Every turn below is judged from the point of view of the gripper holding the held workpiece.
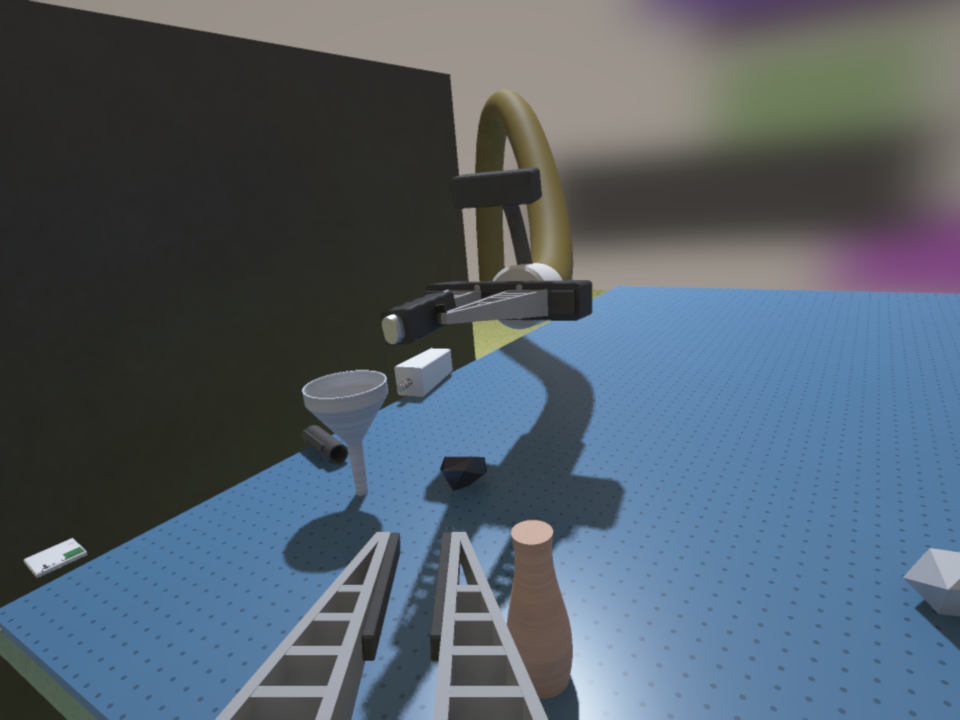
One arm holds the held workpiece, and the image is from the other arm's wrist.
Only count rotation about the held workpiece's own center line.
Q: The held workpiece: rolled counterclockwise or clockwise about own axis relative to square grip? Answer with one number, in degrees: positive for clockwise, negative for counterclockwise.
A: 7.1
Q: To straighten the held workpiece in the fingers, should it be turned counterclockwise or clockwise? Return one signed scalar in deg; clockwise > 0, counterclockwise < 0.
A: -7.1
